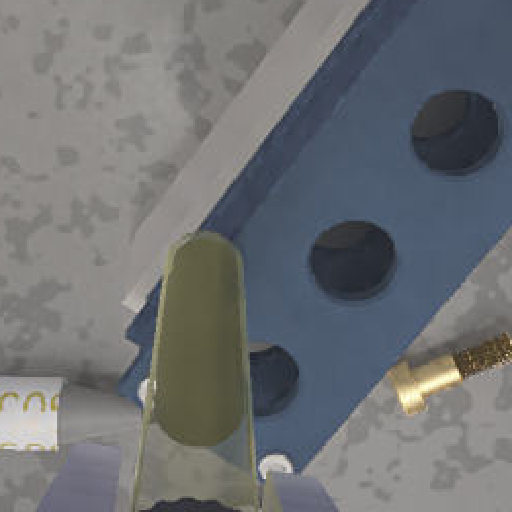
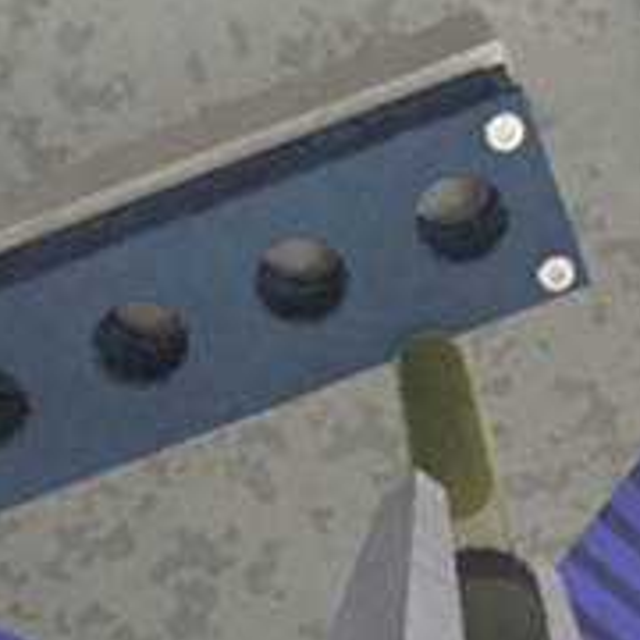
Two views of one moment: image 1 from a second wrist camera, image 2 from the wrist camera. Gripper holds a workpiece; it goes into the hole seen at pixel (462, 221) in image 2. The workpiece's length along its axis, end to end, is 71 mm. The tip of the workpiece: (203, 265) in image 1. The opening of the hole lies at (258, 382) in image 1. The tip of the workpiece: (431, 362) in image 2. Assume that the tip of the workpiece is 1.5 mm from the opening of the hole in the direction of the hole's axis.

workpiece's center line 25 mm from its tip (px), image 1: (200, 344)
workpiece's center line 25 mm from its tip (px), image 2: (444, 437)
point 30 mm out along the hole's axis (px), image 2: (485, 289)
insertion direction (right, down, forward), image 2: [-0.15, -0.36, 0.92]
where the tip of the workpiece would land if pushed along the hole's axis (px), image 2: (430, 358)
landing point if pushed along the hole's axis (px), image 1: (203, 261)

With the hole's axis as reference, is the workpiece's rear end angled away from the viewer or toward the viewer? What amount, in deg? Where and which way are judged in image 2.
2 deg away

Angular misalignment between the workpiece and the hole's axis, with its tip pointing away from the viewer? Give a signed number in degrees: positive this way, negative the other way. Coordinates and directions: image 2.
-2

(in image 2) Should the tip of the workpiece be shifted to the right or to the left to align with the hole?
right

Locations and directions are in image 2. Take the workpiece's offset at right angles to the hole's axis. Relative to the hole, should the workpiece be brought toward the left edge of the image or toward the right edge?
It should be brought toward the right edge.

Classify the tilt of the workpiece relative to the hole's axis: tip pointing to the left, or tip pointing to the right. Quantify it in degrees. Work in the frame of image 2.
1 deg right

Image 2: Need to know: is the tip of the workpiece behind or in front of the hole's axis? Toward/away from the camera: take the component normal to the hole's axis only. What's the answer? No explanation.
behind

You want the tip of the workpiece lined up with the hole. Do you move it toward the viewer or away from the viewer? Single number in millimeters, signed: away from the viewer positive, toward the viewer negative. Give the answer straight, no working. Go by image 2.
-23.9

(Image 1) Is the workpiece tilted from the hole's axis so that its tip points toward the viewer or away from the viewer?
away

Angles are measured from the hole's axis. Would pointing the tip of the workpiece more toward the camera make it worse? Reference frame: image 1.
No
